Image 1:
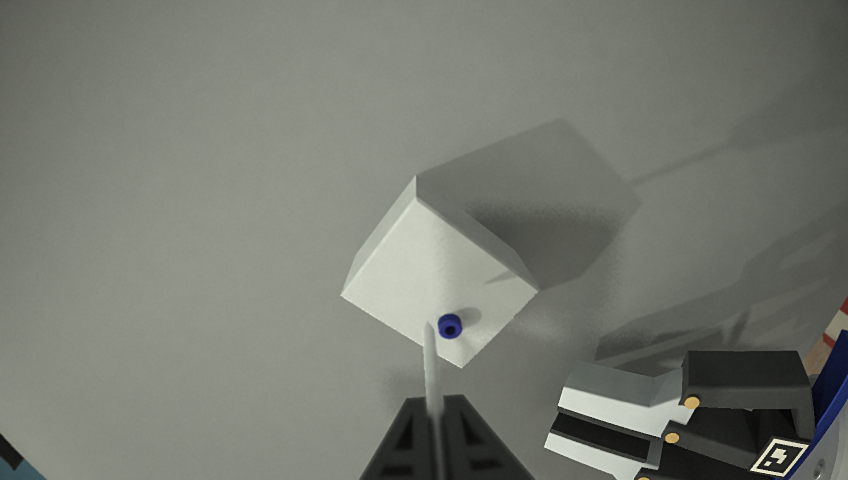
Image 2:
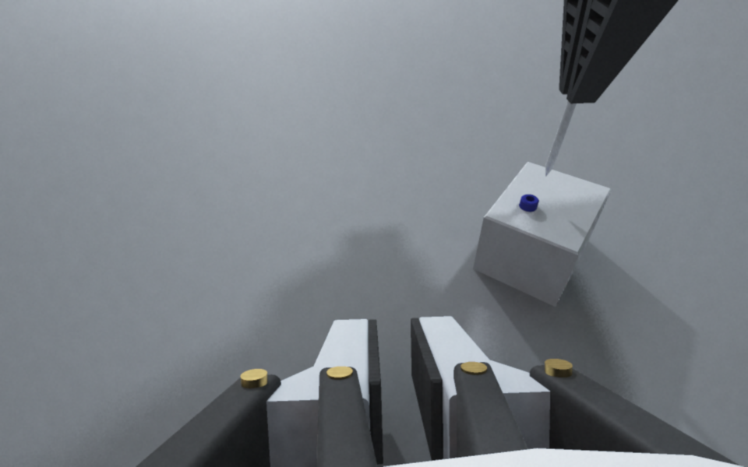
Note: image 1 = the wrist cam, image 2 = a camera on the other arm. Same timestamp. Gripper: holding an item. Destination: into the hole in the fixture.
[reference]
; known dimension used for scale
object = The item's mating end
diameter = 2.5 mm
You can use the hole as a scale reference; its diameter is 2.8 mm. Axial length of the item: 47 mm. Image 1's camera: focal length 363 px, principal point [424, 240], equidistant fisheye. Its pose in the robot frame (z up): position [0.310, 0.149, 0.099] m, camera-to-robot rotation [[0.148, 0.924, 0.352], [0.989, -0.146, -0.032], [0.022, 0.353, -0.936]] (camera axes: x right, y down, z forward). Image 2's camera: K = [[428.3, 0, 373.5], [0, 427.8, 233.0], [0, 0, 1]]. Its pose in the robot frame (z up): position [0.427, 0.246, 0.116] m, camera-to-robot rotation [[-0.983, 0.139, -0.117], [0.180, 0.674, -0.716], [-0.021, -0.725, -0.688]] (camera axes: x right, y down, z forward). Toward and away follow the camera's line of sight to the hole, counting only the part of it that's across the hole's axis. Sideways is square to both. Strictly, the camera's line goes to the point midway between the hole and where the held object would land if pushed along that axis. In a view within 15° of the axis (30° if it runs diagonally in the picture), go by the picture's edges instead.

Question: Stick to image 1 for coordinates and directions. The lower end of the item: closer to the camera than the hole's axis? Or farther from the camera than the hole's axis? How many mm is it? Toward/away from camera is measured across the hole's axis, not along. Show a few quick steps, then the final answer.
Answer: Image 1: leading end at [427, 321], hole at [450, 330]
Image 2: leading end at [545, 176], hole at [530, 198]
Let g be the gap along the axis, d the offset away from image 1's camera, and s the offset to the right in image 1
s ≈ -4.9 mm
In image 1 it looks -2.6 mm out along the axis: 0.58 g + 0.81 d + 0.04 s = -2.6
In image 2 it looks 8.2 mm out along the axis: 0.8 g - 0.32 d - 0.5 s = 8.2
Solving: g = 4.7 mm, d = -6.3 mm
So: closer, 6.3 mm

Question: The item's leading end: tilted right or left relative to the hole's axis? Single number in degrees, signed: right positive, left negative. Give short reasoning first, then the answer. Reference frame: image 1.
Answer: Leading end at [427, 321]
30 mm back along its center line: [436, 426]
If it were straight, that would be at [433, 430]
The difference has a component of 3.5 px right
At about 6.77 px/mm, that's 3.5 / 6.77 = 0.5 mm
Its back end leans asin(0.5 / 30) = 1° that way, so its leading end points left
So: -1

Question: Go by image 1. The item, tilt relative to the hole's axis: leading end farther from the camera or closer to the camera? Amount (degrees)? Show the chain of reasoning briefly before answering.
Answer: Leading end at [427, 321]
30 mm back along its center line: [436, 426]
If it were straight, that would be at [433, 430]
The difference has a component of 3.0 px closer to the camera
At about 4.13 px/mm, that's 3.0 / 4.13 = 0.7 mm
Its back end leans asin(0.7 / 30) = 1° that way, so its leading end points farther from the camera
So: farther, 1 deg
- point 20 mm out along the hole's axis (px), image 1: [459, 389]
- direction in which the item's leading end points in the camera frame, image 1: [-0.04, -0.33, 0.94]
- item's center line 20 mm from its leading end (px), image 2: [565, 120]
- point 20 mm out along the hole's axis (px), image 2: [546, 144]
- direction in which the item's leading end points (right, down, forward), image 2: [-0.01, 0.72, 0.70]
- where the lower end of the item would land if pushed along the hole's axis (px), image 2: [542, 187]
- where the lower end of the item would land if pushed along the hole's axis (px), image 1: [427, 310]

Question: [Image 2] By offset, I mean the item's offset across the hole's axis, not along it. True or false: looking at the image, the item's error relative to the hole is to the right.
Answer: True

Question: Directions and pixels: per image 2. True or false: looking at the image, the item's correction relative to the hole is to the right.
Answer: False
